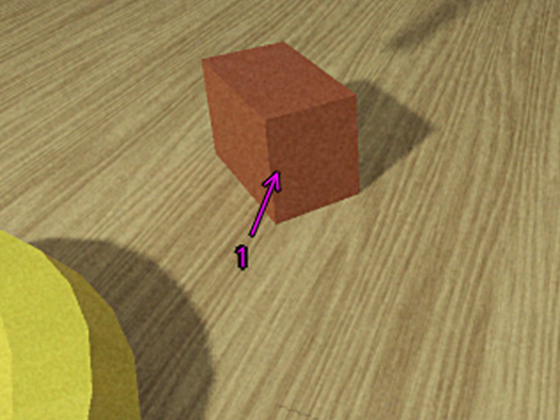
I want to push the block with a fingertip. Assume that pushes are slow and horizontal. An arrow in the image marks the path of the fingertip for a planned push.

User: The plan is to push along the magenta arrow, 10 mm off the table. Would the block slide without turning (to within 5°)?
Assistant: No
